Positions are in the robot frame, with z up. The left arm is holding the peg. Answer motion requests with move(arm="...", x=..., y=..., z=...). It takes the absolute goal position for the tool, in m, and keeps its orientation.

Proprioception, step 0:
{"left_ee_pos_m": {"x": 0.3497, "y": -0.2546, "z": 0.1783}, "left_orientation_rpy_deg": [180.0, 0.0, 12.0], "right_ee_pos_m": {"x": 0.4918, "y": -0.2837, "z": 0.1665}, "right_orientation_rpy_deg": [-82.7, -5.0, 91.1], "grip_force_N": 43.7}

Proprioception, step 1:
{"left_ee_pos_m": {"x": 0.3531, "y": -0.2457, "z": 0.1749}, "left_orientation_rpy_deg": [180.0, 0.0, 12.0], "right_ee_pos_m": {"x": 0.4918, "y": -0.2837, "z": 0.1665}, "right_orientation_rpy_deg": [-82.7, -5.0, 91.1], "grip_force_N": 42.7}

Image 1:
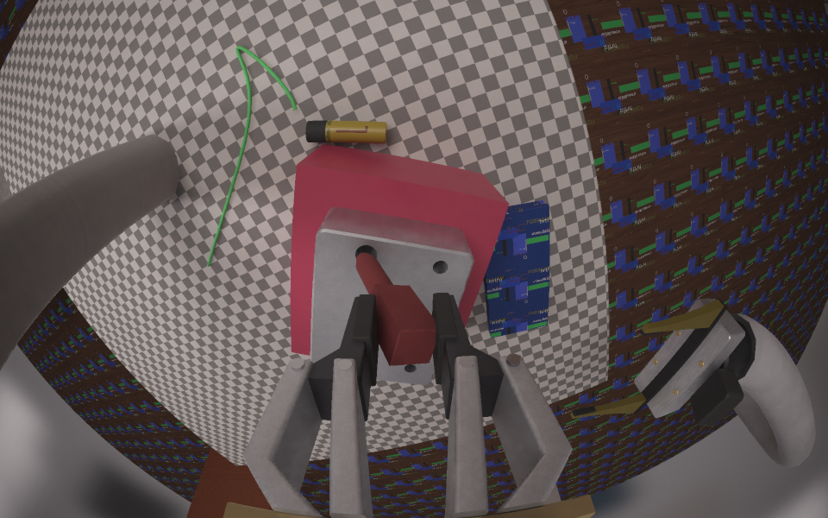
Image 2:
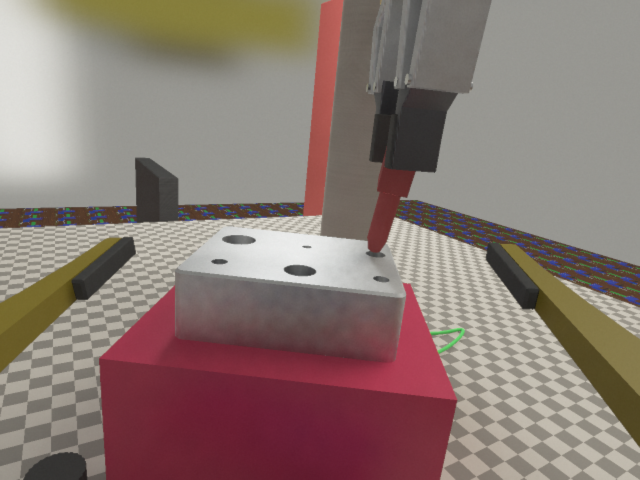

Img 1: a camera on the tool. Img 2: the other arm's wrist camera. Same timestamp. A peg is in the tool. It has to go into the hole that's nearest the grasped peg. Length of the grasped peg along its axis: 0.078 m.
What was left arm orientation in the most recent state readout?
[180.0, 0.0, 12.0]
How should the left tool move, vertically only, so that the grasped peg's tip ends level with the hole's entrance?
move(arm="left", x=0.3531, y=-0.2457, z=0.1716)
